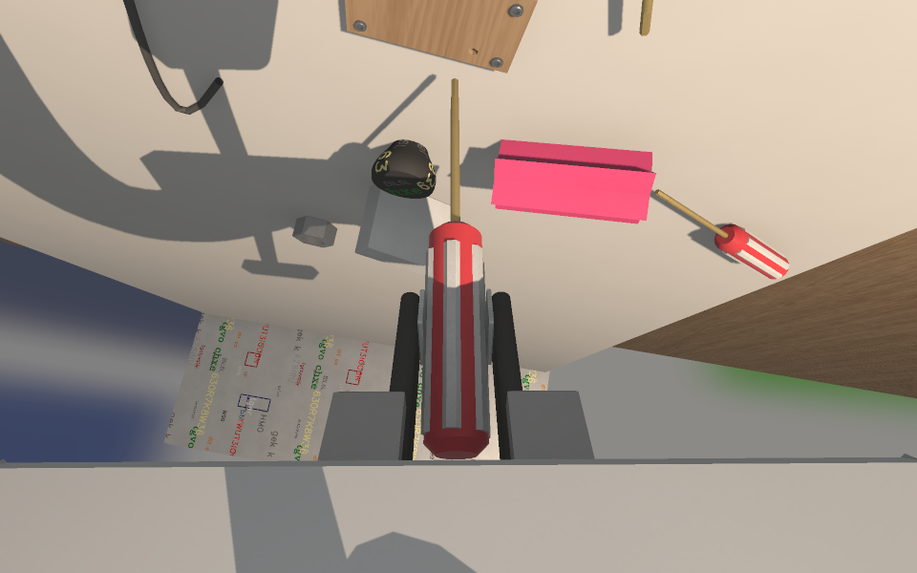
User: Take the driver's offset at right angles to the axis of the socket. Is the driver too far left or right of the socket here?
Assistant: left
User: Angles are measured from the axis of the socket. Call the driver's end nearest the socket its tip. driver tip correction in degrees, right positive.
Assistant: 8
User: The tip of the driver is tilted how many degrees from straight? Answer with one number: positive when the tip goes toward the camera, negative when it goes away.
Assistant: -17°
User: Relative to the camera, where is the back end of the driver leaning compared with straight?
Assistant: Toward the camera
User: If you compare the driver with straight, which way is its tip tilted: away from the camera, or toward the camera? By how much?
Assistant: Away from the camera, 17 degrees
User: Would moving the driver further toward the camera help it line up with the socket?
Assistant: Yes
